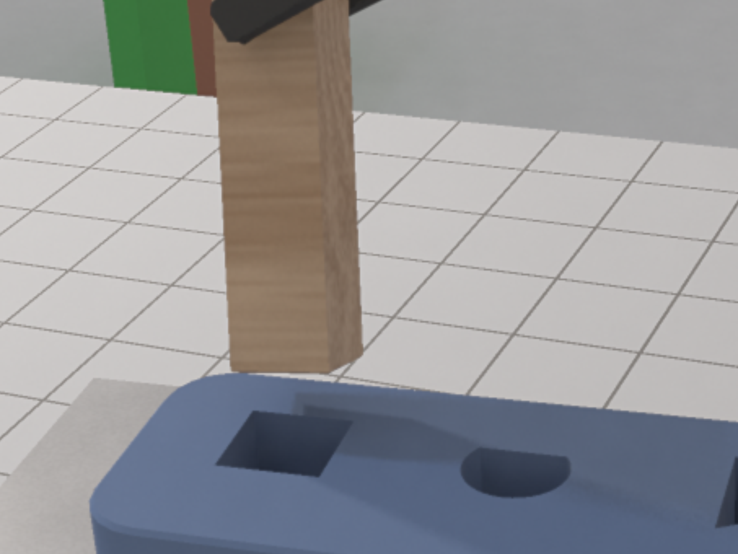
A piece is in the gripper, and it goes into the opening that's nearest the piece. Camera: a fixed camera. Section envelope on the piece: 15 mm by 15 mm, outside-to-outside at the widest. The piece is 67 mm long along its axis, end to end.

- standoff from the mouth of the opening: 8.1 mm
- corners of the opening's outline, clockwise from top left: (252, 410), (354, 420), (319, 477), (214, 465)
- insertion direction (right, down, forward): [0.08, 0.90, 0.43]
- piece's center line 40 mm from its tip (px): (285, 88)
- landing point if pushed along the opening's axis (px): (302, 413)
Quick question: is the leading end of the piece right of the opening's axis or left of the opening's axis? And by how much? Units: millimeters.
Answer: right, 2.9 mm
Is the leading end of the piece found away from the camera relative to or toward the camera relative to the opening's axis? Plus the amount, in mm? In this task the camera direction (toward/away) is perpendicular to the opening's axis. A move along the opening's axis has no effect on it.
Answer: away, 7.8 mm
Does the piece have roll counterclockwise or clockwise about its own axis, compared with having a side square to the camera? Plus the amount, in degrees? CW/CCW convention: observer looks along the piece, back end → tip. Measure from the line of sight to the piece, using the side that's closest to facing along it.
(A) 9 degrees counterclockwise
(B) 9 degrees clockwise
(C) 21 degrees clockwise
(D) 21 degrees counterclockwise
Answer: C
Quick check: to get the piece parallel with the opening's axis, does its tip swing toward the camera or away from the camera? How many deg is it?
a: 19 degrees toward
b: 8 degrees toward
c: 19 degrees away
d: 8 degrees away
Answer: c
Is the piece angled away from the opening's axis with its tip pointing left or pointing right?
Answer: left
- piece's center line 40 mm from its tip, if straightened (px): (273, 107)
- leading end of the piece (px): (297, 365)
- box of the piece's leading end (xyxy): [230, 356, 363, 374]
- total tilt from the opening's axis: 19 degrees
